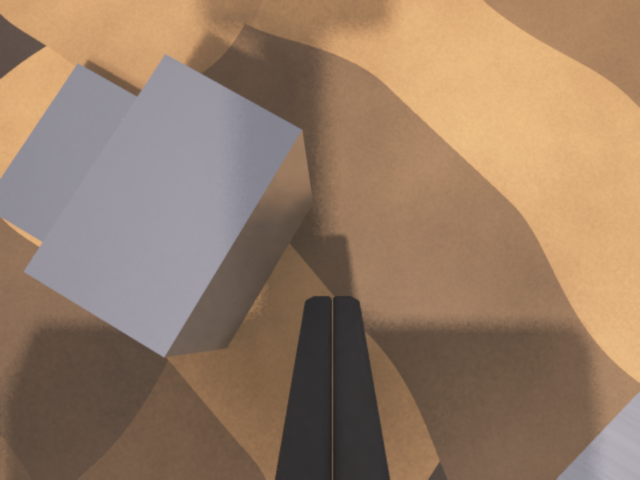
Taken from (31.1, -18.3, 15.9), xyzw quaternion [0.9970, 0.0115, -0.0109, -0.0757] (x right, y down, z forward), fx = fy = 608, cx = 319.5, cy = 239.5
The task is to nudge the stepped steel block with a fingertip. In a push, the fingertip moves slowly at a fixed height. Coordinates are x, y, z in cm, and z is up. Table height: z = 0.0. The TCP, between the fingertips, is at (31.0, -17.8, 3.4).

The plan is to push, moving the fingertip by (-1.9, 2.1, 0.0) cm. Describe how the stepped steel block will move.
It slides, and turns counterclockwise by about 10° (seen from above).
